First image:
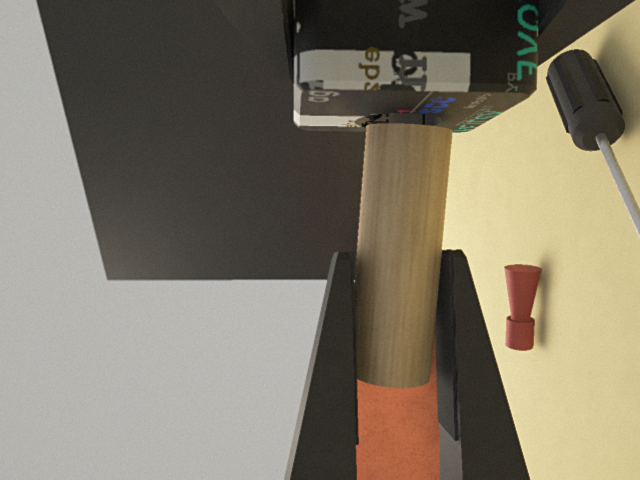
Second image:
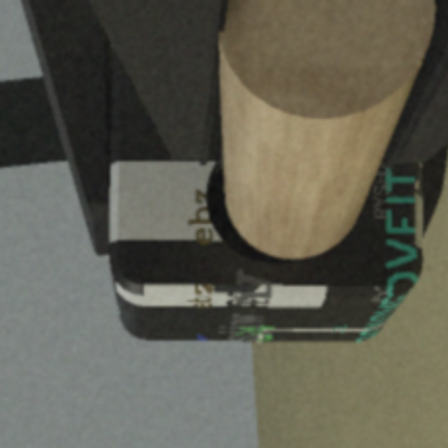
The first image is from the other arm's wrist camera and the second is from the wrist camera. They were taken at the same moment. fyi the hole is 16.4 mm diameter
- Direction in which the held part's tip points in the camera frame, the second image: [0.09, 0.03, 1.00]
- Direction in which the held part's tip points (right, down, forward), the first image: [0.07, -0.99, -0.10]
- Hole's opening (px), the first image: (398, 122)
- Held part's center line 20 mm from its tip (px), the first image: (400, 234)
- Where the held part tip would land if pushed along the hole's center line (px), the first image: (409, 121)
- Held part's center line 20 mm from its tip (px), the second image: (304, 133)
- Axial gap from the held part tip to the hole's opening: 1.3 mm
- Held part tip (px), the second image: (294, 190)
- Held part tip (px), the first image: (409, 128)
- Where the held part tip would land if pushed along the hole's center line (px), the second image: (293, 194)
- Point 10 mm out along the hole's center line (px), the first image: (397, 175)
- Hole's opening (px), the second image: (275, 196)
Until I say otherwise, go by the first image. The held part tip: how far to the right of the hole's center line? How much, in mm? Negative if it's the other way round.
2.1
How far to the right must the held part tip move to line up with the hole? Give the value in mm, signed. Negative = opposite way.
-2.1
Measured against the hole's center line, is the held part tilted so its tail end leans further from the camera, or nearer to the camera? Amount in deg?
4 degrees further
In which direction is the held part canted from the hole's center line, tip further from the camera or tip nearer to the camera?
Nearer
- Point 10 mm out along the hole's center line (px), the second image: (283, 163)
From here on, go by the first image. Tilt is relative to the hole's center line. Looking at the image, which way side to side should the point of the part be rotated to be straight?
Left
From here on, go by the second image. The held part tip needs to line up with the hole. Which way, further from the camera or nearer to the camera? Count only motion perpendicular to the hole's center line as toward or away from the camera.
Nearer
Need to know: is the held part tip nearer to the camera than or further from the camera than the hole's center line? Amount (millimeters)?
0.8 mm further
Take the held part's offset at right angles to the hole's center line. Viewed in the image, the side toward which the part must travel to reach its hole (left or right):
Left
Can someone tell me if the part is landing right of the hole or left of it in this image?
It's landing right of it.
